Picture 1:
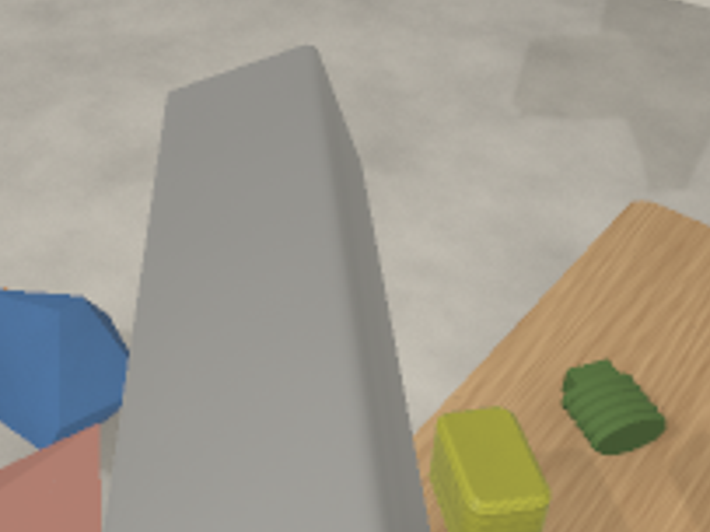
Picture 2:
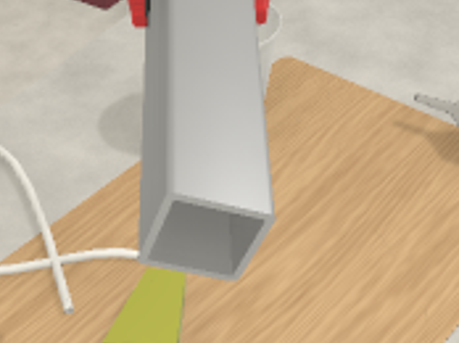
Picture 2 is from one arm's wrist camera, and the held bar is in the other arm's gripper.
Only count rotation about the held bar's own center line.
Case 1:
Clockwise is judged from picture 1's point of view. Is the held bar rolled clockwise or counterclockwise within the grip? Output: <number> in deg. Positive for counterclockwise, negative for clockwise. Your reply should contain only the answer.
21
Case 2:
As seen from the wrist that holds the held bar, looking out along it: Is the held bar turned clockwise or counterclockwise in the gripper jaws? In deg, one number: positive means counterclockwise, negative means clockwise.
21
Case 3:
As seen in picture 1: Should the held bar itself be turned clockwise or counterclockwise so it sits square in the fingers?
clockwise
